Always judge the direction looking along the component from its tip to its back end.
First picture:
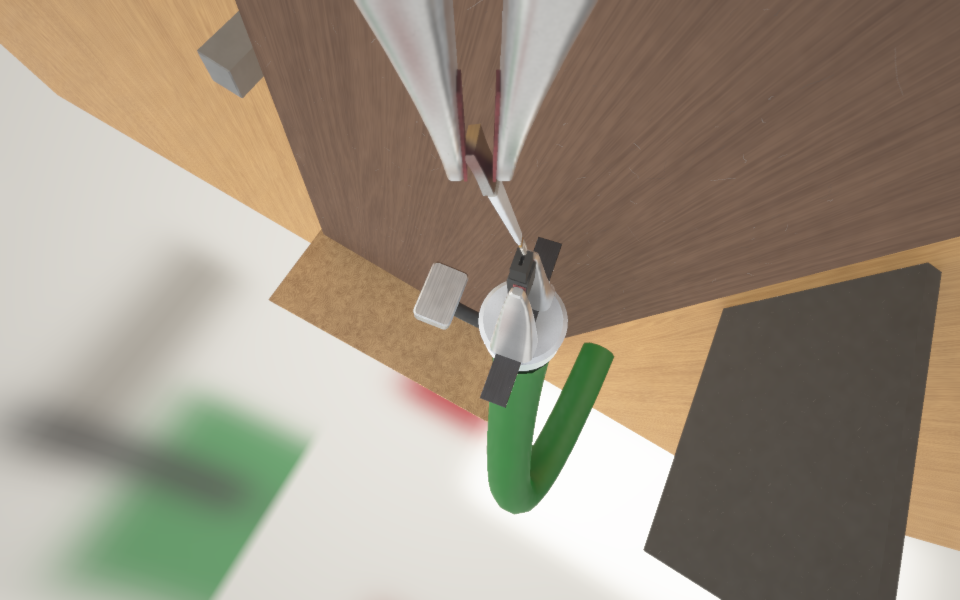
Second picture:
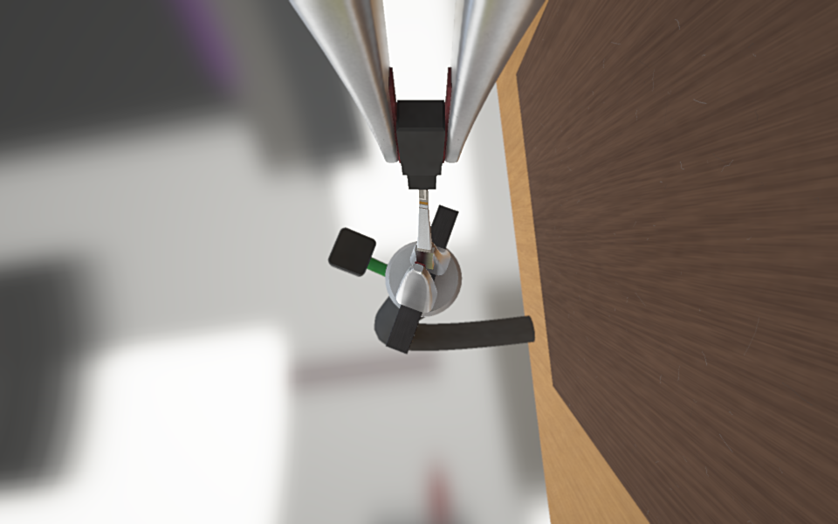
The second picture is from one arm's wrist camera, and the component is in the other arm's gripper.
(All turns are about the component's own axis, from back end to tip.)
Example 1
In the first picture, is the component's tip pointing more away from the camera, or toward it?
Away
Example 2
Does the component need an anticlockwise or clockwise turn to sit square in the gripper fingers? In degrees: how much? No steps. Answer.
10 degrees clockwise
